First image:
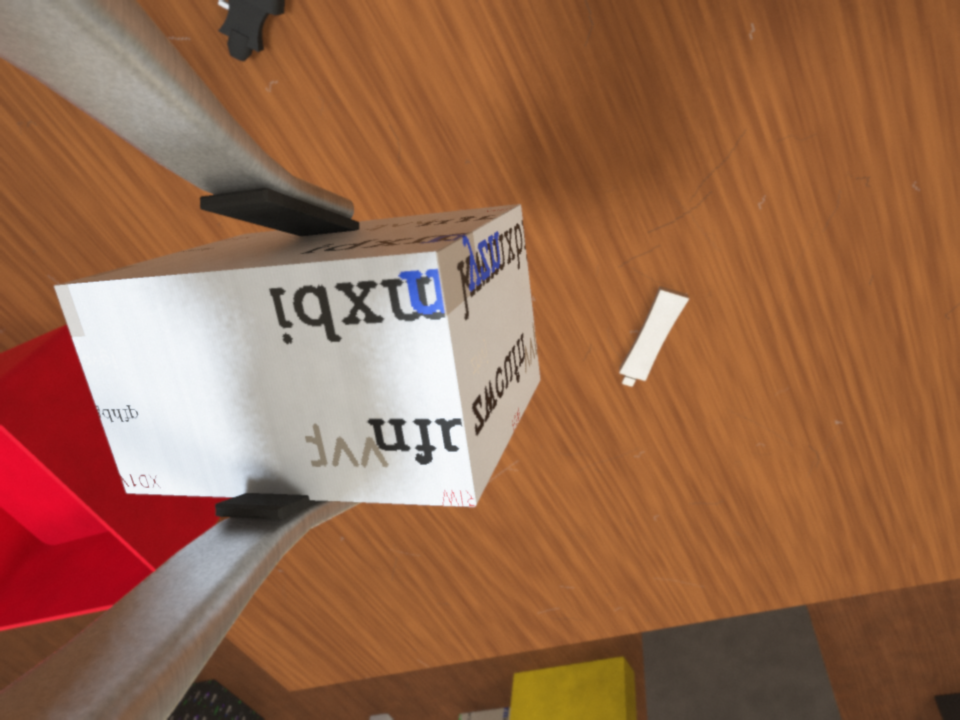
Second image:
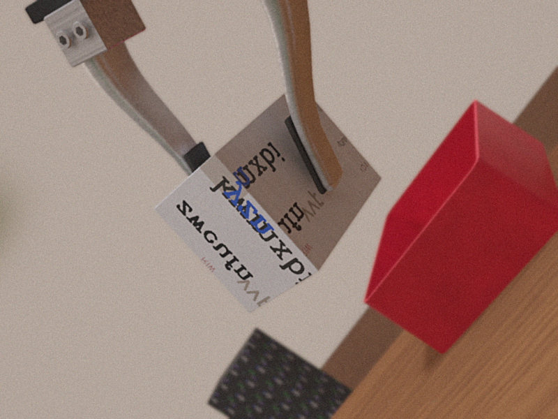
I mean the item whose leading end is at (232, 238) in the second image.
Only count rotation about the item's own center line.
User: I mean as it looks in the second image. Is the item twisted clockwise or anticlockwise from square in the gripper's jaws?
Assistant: Anticlockwise
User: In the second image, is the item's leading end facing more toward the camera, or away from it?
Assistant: Toward
